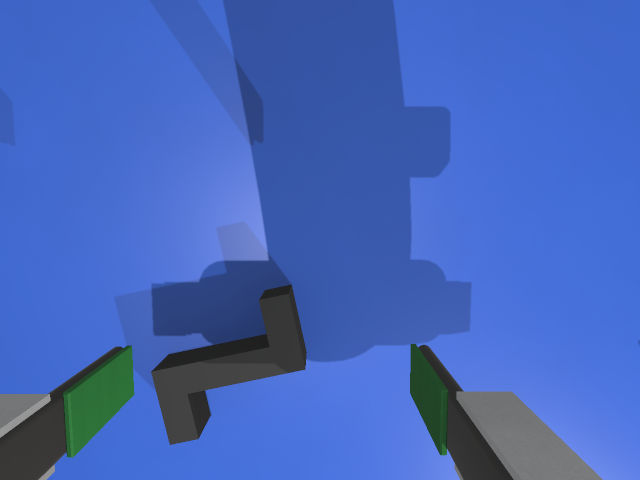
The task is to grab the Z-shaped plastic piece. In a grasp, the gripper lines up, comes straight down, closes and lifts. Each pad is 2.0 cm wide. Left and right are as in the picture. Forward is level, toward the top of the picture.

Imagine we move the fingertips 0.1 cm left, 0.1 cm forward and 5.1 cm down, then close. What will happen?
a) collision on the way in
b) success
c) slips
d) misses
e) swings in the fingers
b

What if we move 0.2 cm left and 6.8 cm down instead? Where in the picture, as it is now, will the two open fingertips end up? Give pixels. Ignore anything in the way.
(185, 320) and (379, 319)

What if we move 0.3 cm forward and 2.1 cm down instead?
(155, 343) and (399, 342)

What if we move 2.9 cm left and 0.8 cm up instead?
(47, 378) and (338, 376)
